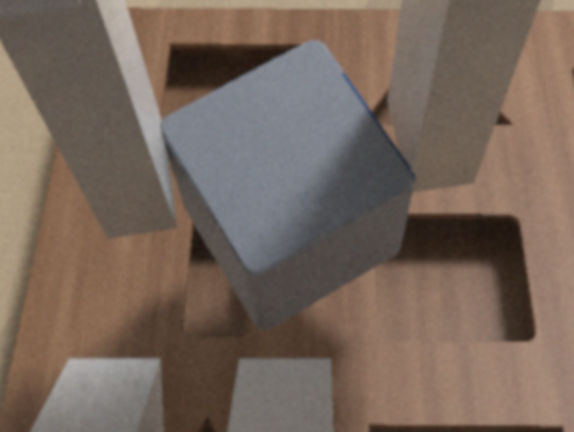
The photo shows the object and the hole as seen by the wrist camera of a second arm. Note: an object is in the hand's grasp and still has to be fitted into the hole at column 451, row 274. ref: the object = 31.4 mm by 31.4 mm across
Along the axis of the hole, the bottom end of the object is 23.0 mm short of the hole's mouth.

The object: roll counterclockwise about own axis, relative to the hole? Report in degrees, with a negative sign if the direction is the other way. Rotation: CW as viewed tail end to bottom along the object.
32
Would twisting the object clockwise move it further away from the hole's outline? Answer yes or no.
No
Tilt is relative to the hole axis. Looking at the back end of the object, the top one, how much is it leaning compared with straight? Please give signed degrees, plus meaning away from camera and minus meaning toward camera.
-16°
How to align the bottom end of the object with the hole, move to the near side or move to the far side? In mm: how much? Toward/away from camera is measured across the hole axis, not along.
Far side, 7.6 mm
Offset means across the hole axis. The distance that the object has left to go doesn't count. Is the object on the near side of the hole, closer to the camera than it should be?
Yes
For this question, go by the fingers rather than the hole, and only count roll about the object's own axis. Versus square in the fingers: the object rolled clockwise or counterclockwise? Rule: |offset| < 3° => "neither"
Counterclockwise
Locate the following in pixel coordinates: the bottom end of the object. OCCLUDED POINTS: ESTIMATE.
(290, 224)
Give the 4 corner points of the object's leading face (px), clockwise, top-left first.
(182, 199), (317, 125), (401, 249), (261, 331)
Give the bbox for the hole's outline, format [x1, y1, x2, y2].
[372, 213, 538, 342]
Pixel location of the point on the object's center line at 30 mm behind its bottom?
(286, 160)
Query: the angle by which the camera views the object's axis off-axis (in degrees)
21°
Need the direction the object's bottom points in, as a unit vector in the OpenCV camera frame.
[0.00, 0.39, 0.92]
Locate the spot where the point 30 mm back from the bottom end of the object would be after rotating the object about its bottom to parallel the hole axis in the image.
(288, 118)
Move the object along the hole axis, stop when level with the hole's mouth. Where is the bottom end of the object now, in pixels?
(292, 290)
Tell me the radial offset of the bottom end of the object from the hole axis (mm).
33.8 mm
